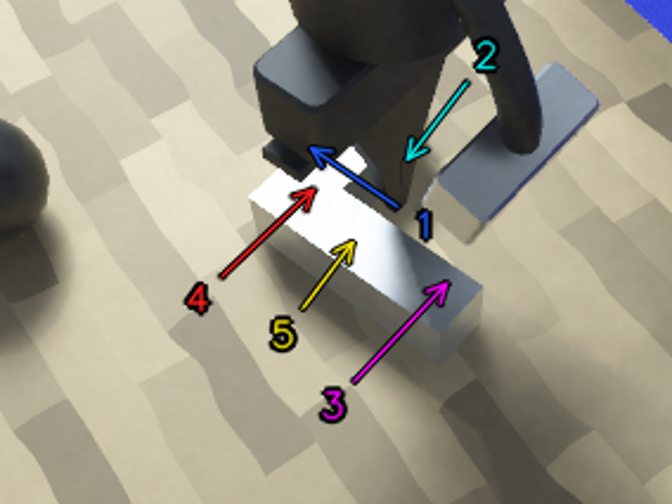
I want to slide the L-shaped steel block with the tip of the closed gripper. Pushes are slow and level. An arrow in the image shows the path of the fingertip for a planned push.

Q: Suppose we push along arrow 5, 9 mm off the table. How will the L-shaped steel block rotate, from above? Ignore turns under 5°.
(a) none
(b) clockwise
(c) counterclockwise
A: a

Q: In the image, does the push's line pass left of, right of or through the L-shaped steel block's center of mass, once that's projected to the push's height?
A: Through it

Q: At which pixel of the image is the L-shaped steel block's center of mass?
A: [364, 218]

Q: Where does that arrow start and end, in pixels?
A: From [302, 308] to [352, 242]
